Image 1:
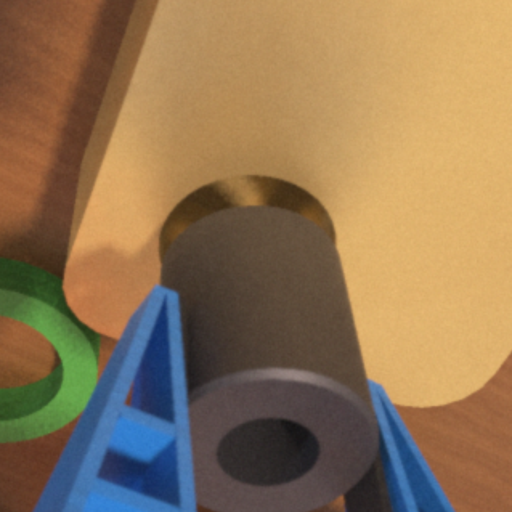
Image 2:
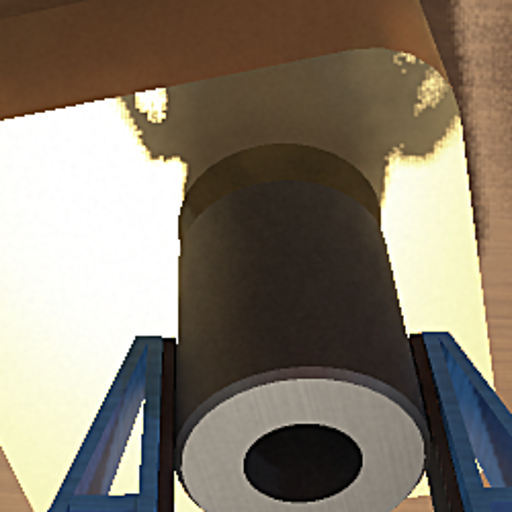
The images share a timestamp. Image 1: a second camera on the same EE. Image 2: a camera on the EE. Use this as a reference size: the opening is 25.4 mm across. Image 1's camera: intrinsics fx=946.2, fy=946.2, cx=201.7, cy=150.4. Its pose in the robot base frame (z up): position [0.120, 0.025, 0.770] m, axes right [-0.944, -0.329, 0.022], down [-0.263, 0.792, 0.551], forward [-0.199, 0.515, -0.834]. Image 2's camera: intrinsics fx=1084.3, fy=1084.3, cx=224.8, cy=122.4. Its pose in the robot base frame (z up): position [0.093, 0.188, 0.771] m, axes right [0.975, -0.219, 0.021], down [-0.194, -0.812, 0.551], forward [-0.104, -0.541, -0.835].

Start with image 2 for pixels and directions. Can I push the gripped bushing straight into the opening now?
Yes. It's lined up and straight, so guide it straight in.
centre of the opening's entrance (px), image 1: [247, 247]
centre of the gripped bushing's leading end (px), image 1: [251, 278]
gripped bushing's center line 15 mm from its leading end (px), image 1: [258, 359]
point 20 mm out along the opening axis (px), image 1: [257, 349]
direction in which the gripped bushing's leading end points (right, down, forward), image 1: [-0.02, -0.55, 0.83]
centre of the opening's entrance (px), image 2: [279, 227]
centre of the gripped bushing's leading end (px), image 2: [283, 264]
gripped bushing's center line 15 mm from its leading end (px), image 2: [292, 357]
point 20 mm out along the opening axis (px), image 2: [291, 344]
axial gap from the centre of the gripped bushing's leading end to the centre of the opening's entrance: 6.8 mm
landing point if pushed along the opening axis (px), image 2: [279, 228]
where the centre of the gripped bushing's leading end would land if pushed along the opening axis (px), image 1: [247, 247]
